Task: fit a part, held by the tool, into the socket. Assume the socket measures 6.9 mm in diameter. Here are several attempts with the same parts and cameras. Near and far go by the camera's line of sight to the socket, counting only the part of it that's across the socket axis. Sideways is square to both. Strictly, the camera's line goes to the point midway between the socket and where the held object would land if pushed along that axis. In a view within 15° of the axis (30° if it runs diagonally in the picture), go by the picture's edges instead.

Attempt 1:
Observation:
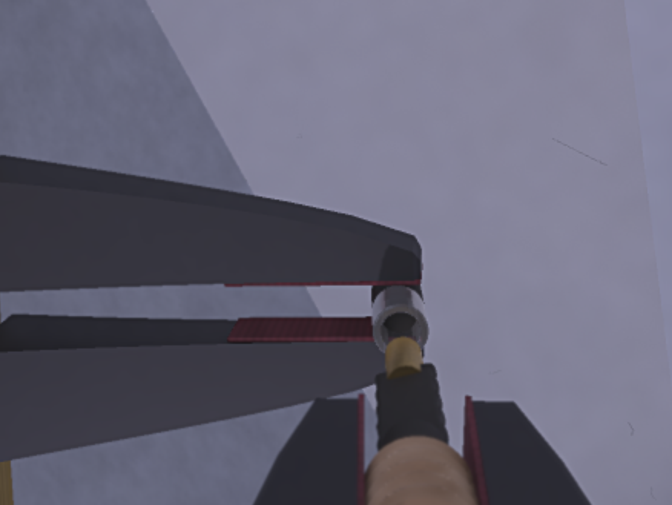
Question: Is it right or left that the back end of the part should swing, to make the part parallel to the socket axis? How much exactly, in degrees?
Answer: 0 deg
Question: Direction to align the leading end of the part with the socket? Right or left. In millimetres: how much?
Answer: 0 mm
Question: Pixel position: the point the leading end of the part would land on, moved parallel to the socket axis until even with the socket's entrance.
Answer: (400, 332)

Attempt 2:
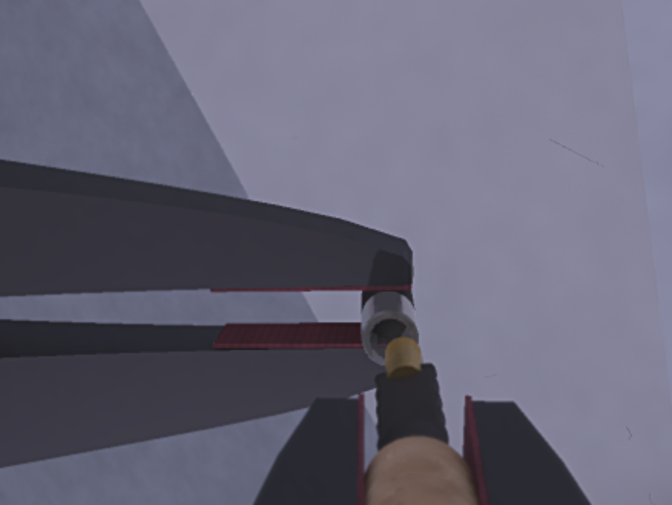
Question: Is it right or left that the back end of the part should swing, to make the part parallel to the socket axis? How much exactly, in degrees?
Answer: 0 deg
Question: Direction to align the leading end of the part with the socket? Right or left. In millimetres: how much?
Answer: Left, 2 mm
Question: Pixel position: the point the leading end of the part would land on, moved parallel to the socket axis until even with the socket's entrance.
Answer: (401, 341)

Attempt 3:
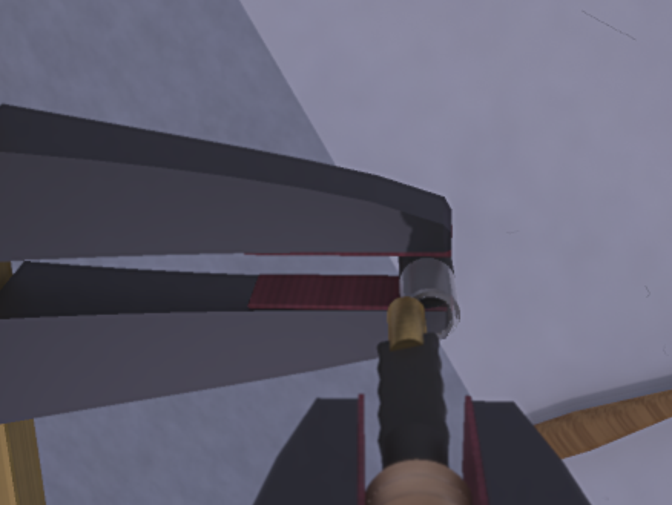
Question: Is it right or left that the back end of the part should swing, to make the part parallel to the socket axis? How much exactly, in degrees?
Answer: 0 deg
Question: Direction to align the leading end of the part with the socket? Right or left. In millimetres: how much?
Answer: Right, 4 mm
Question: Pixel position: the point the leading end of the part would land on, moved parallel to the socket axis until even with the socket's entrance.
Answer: (405, 305)

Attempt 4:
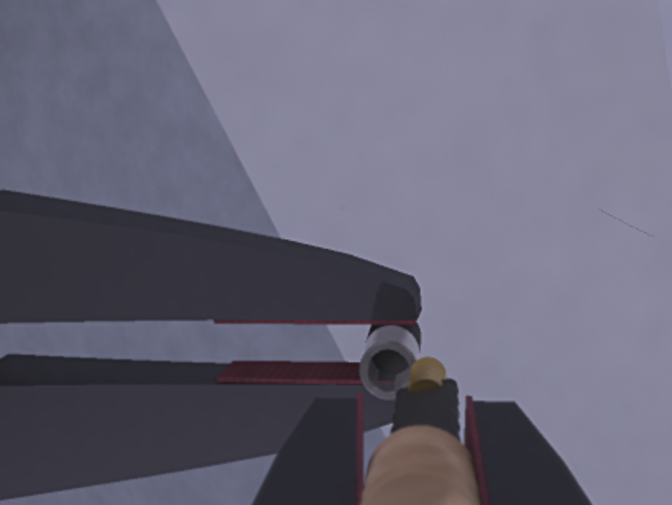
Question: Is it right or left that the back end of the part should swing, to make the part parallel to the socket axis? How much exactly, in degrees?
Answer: 0 deg
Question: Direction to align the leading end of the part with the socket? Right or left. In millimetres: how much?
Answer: Left, 7 mm
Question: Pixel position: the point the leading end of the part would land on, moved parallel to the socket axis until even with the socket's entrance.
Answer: (428, 372)

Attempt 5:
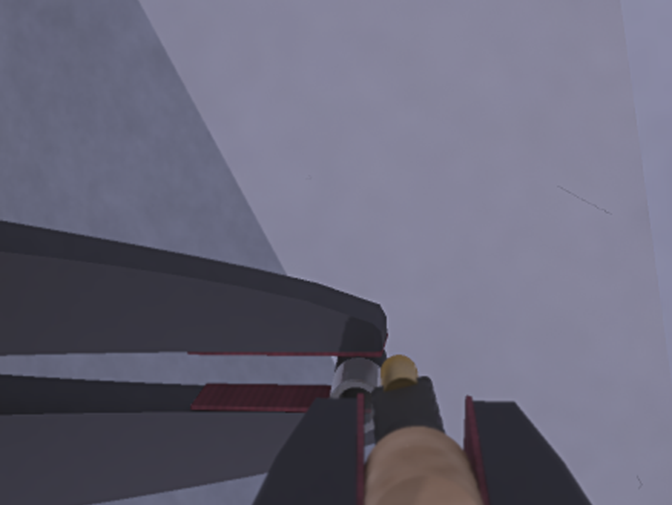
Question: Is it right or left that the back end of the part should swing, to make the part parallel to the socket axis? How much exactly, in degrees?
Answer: Left, 3 deg
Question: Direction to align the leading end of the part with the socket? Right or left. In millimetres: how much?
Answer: Left, 7 mm
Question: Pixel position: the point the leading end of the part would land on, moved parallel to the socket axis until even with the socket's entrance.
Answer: (399, 353)

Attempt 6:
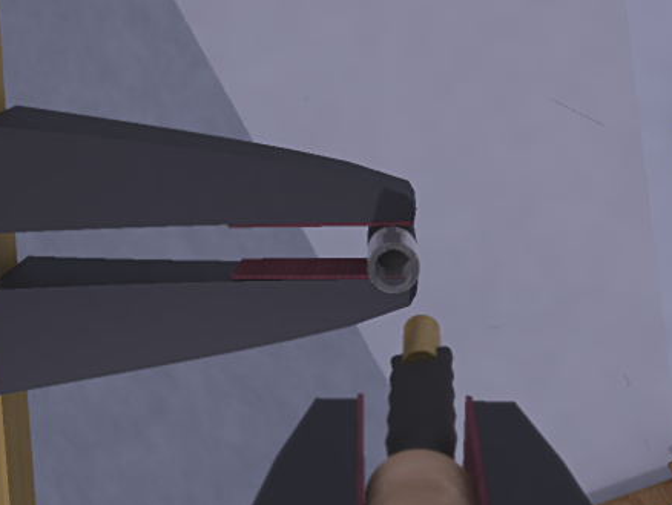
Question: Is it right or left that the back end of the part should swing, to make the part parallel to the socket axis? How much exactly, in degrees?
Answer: Right, 3 deg
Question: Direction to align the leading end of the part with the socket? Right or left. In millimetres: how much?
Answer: Left, 4 mm
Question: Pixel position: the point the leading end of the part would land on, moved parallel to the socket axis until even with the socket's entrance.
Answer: (416, 286)

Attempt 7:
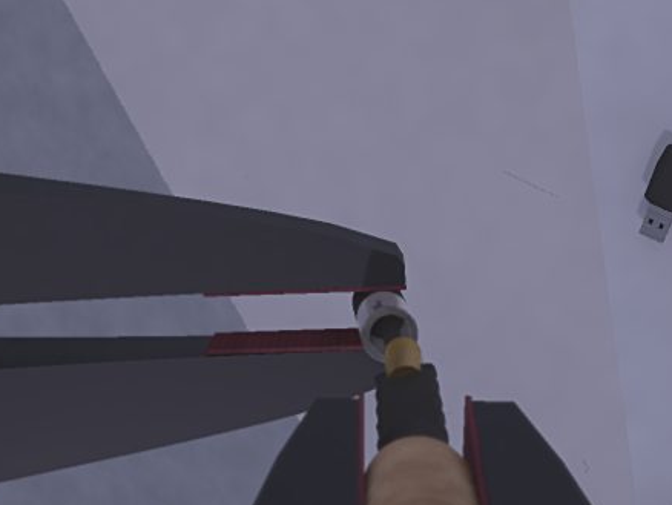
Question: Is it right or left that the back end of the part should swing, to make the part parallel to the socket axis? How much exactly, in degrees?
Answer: Right, 5 deg
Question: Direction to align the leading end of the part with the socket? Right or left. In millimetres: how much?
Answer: Left, 1 mm
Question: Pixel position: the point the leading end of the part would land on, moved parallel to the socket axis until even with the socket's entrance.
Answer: (398, 343)

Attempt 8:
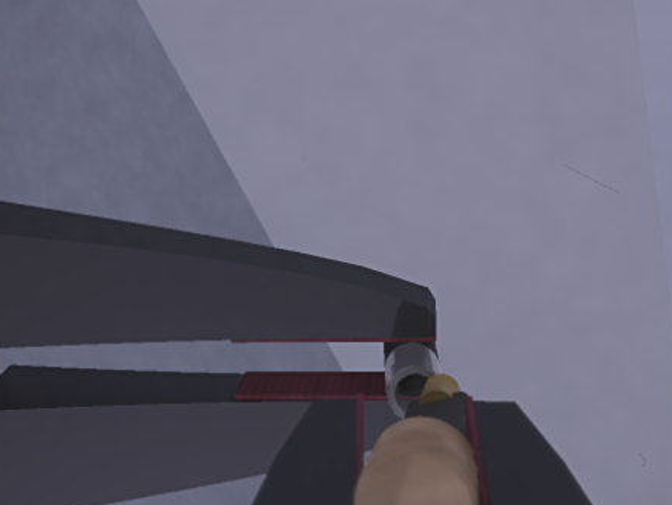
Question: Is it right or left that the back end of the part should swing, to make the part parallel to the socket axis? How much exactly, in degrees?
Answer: Right, 5 deg
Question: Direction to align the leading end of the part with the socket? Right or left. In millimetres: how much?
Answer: Left, 4 mm
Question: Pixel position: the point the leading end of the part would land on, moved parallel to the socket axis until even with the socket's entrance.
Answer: (440, 383)
